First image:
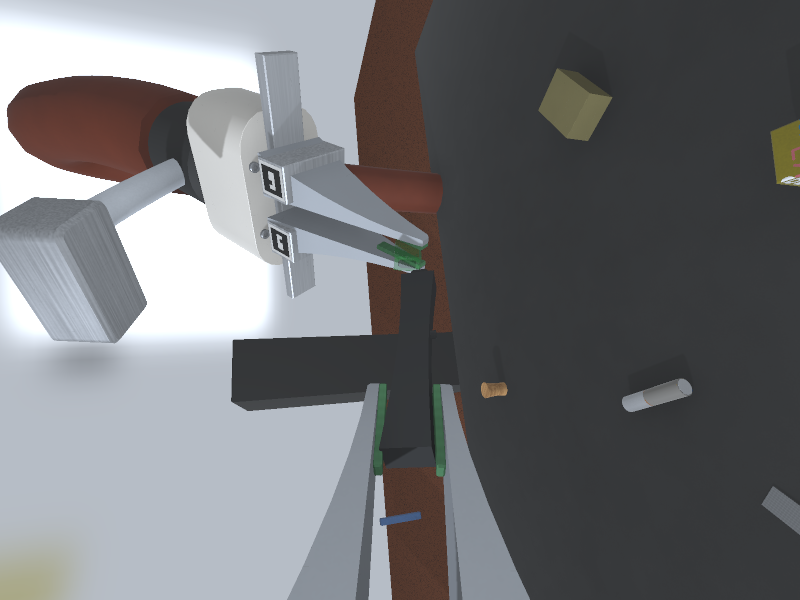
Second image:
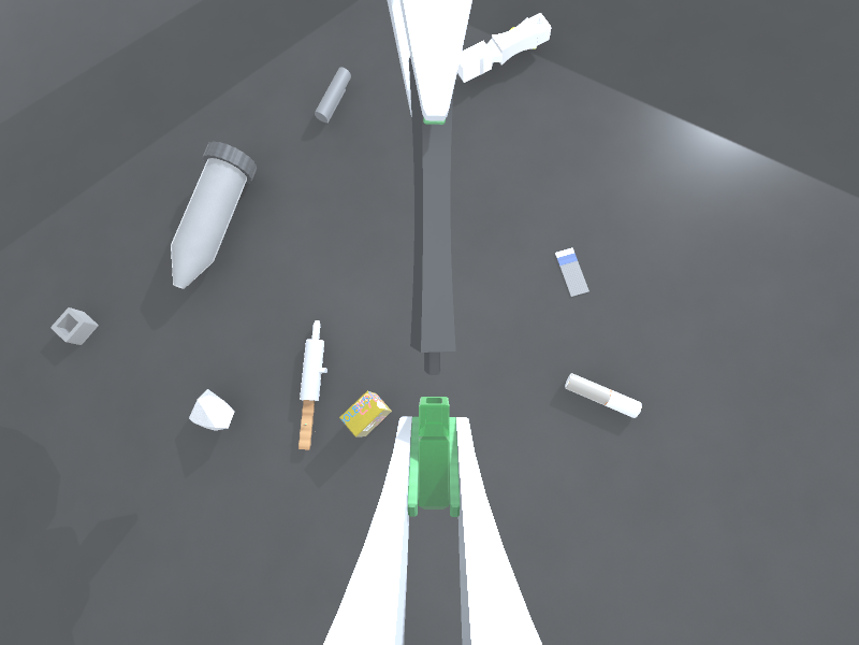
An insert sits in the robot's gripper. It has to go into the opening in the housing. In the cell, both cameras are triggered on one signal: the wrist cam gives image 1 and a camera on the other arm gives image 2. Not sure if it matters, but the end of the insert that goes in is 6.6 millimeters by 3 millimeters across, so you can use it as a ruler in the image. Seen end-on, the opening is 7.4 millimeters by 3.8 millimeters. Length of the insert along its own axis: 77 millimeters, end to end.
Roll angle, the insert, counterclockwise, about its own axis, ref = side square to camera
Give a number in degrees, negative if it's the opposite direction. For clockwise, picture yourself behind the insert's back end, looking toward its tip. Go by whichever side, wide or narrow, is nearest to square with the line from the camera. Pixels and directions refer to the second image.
14
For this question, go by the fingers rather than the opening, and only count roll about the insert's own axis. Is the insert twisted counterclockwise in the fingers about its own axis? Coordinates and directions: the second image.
Yes
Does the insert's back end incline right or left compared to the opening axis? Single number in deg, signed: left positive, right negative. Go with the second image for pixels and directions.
0
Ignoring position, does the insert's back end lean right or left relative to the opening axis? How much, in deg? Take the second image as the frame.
0°
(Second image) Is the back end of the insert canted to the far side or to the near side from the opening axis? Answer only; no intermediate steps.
Near side
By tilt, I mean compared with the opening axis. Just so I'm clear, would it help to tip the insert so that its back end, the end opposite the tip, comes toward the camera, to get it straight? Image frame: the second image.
No
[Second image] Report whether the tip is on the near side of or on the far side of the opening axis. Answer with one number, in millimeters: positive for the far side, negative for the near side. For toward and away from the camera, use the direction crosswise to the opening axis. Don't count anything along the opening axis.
5
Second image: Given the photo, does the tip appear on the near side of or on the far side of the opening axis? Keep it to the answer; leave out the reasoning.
Far side
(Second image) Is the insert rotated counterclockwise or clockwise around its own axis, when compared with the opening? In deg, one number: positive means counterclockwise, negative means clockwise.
15
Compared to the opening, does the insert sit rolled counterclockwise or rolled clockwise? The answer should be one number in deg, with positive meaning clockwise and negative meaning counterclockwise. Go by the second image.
-15
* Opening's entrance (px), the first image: [407, 264]
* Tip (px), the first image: [419, 272]
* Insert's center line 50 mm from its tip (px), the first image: [413, 371]
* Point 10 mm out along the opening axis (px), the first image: [407, 278]
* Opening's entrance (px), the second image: [434, 400]
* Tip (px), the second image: [432, 372]
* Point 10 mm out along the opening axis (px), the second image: [434, 358]
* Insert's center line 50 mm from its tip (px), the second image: [431, 164]
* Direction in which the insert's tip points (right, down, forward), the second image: [0.00, 1.00, 0.07]
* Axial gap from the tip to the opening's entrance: 6 mm
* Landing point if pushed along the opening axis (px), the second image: [432, 396]
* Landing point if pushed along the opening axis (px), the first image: [419, 263]
